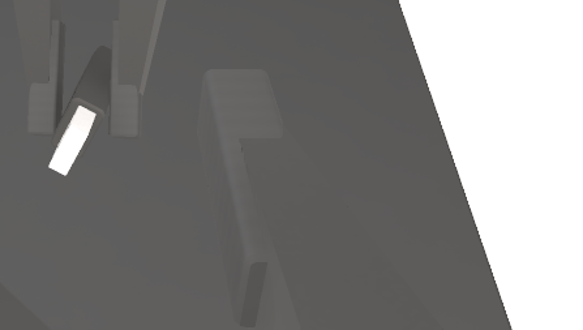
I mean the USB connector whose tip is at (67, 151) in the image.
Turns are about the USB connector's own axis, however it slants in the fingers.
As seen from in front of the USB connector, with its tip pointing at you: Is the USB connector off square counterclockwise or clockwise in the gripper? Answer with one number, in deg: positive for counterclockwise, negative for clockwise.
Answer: -28
